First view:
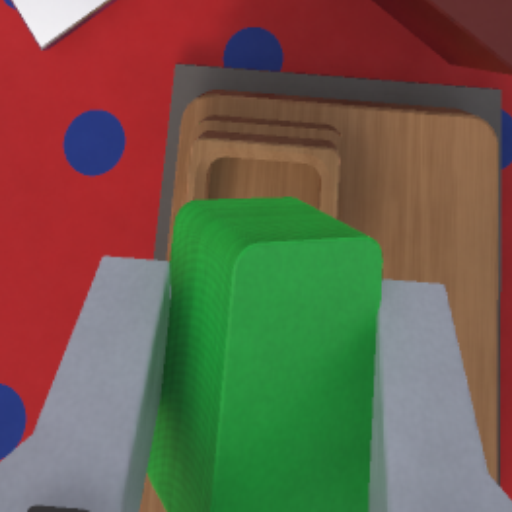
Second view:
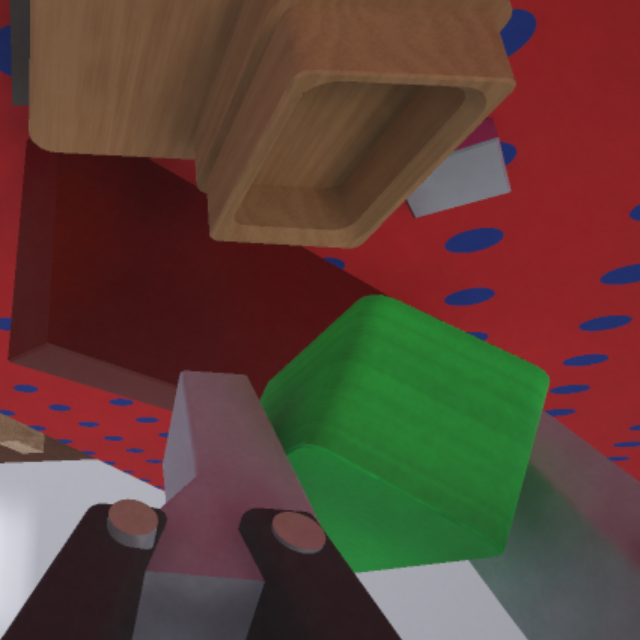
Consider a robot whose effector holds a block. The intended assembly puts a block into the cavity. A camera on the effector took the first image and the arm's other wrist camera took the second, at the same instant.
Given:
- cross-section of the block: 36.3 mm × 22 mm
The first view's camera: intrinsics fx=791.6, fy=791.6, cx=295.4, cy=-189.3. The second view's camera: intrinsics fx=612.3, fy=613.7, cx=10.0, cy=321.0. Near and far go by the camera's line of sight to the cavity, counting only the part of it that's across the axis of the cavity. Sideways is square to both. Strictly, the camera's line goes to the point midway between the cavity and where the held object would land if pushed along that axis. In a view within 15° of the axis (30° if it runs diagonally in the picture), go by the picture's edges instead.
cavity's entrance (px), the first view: (256, 267)
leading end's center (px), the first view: (231, 331)
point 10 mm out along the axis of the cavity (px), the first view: (254, 282)
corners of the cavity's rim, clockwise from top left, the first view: (207, 156), (322, 166), (309, 385), (186, 374)
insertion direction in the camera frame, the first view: [-0.01, 0.27, 0.96]
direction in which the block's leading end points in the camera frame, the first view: [-0.46, 0.18, 0.87]
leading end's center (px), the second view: (381, 382)
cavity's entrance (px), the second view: (333, 177)
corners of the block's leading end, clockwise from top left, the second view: (262, 386), (372, 285), (565, 376), (387, 453)
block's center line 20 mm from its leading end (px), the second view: (333, 505)
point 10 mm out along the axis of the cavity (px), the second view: (341, 229)
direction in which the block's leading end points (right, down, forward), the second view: [0.53, -0.77, 0.36]
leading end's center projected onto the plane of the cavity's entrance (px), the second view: (346, 178)
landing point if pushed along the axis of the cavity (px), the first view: (244, 265)
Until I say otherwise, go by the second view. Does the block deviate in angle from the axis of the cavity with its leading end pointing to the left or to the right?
right
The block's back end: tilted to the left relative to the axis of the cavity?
yes
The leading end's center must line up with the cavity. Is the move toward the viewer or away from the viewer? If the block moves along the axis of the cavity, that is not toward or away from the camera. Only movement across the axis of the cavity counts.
toward
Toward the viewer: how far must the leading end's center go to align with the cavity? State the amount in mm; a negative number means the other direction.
+1
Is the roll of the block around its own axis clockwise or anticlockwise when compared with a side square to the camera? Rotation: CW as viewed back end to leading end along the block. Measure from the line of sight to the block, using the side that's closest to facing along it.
clockwise
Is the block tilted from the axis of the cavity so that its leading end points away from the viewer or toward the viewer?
away
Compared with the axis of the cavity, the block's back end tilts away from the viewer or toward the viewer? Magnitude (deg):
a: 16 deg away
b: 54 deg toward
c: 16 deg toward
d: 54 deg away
c
